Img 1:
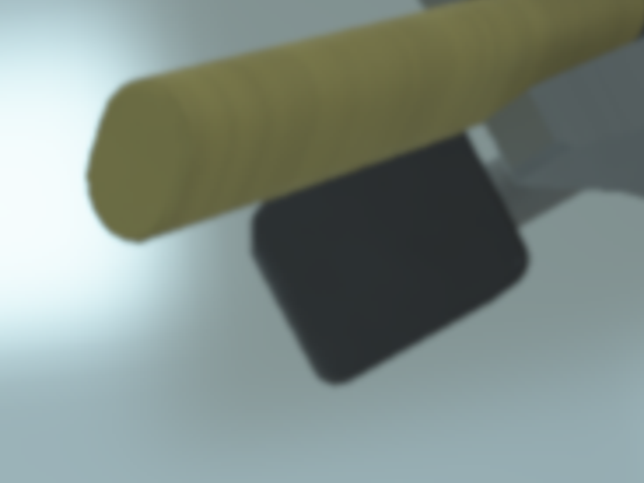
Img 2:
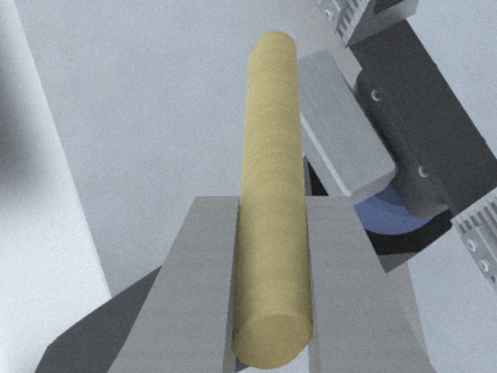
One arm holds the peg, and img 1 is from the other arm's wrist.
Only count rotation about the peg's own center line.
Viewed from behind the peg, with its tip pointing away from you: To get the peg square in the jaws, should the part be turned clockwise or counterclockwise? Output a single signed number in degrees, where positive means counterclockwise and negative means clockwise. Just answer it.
29
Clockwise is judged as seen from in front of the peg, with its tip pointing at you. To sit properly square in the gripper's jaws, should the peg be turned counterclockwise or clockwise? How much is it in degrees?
clockwise, 29°
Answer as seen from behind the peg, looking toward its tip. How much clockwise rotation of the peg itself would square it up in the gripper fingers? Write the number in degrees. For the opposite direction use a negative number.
-29
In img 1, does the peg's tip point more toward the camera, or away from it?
toward
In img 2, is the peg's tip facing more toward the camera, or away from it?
away
